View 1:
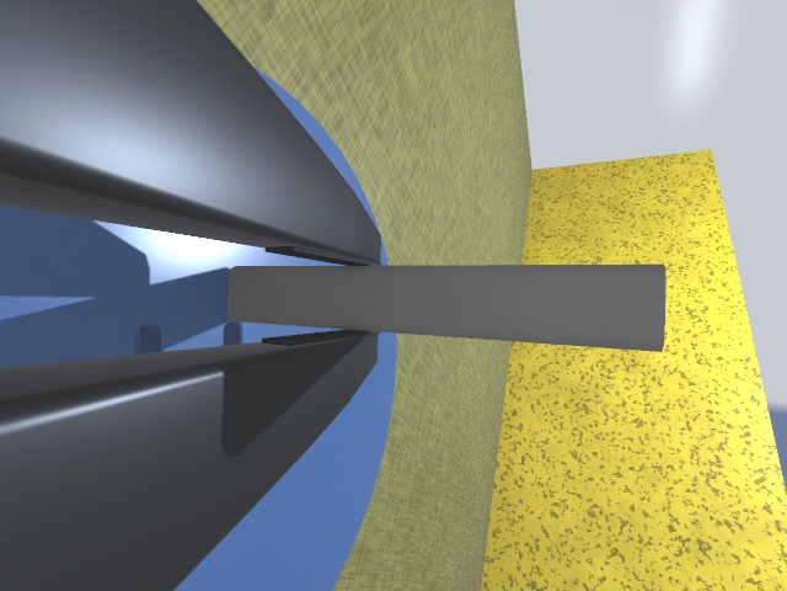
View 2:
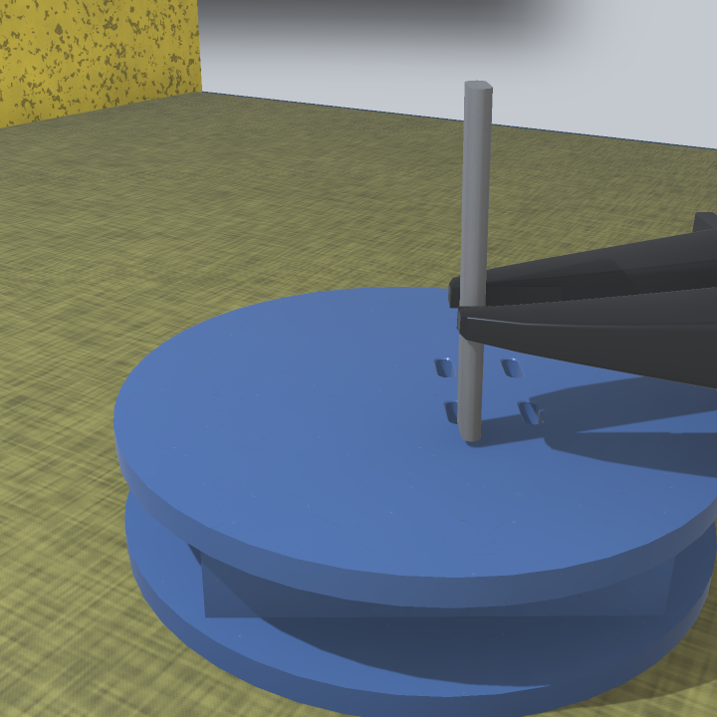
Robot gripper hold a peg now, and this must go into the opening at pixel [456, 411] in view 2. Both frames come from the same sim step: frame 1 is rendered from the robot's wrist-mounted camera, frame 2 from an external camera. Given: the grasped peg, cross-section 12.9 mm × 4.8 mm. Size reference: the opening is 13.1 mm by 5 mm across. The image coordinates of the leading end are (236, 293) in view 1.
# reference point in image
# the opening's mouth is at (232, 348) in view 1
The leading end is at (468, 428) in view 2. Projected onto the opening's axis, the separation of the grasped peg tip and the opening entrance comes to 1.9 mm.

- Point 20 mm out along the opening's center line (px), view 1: (299, 355)
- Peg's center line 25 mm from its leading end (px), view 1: (327, 296)
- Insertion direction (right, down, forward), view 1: [-0.90, -0.02, 0.43]
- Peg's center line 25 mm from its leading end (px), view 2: (471, 336)
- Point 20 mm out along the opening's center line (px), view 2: (460, 342)
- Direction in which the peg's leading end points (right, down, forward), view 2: [0.02, 0.91, 0.42]
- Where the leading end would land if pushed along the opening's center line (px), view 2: (468, 435)
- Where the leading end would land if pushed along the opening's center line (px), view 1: (230, 293)
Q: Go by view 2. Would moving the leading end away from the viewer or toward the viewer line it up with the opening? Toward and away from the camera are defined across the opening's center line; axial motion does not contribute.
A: Away
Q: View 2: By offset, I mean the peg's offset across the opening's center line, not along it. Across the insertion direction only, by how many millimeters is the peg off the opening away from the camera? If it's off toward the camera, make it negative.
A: -12 mm
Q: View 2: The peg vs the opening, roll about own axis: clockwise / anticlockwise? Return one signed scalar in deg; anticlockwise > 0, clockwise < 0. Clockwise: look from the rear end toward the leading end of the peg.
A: 1
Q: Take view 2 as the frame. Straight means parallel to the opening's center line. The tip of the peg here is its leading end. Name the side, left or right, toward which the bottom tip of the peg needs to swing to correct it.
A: left
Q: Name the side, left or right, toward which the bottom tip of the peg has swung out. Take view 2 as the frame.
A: right
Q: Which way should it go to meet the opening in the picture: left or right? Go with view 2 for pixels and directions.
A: Left
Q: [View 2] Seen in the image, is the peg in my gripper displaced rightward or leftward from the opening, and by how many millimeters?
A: Rightward, 3 mm
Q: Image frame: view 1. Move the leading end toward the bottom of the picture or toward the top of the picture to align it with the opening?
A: Down
